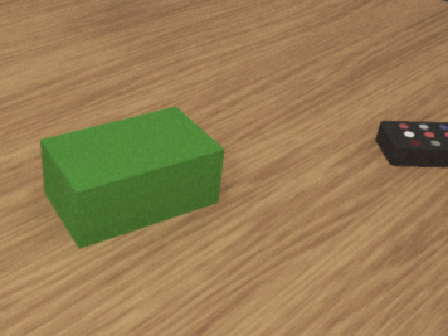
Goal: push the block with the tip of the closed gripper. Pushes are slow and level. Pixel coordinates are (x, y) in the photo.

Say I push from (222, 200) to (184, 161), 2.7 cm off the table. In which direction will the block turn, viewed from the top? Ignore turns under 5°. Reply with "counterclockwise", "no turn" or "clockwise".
counterclockwise
